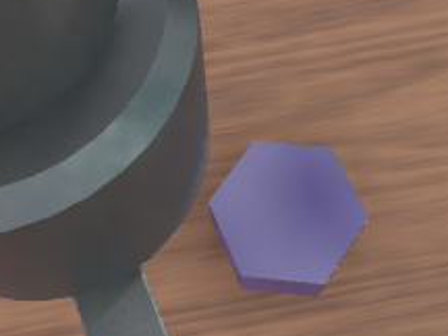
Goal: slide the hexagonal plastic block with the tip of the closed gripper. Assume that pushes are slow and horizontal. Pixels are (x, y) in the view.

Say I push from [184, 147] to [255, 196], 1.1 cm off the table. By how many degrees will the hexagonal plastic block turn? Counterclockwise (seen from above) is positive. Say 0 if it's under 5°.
0
